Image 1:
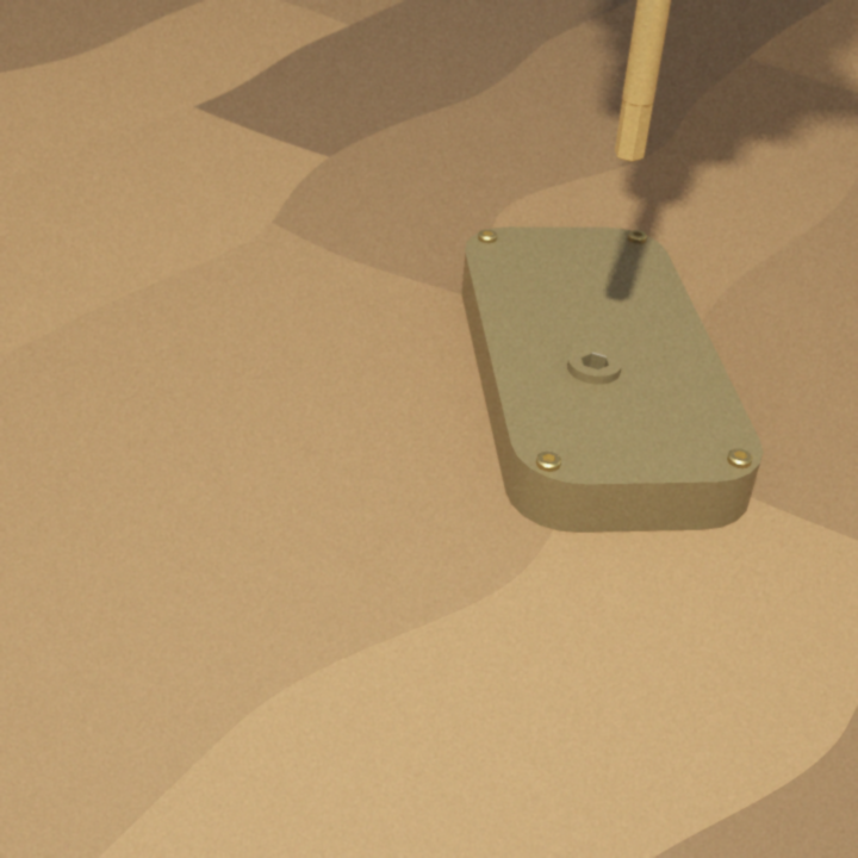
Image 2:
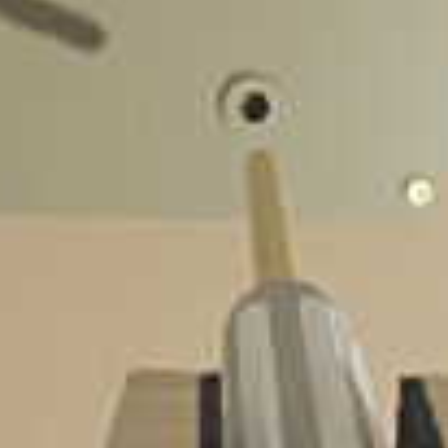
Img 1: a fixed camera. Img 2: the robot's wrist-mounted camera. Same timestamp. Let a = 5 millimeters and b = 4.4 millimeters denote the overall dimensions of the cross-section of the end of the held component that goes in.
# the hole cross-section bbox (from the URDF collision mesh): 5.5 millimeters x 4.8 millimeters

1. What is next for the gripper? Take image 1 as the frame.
It's lined up and straight, so slide it straight in.
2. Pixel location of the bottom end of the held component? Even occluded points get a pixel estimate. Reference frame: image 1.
(628, 155)
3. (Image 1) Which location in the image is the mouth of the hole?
(595, 360)
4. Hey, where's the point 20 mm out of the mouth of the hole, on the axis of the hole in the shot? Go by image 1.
(610, 267)
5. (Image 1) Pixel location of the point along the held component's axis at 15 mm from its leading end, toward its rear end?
(642, 69)
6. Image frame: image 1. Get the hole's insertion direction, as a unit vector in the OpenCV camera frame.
[-0.06, 0.80, 0.60]
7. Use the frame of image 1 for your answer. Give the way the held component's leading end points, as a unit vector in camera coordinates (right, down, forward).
[-0.06, 0.80, 0.60]
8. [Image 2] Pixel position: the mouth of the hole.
(254, 107)
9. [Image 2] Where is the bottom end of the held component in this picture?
(261, 164)
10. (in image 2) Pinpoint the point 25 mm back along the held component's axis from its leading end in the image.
(267, 207)
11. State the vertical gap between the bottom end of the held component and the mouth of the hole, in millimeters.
41.3
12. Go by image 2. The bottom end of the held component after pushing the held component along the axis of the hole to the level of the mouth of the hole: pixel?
(254, 107)
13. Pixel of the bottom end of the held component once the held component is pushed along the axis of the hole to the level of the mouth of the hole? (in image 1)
(595, 360)
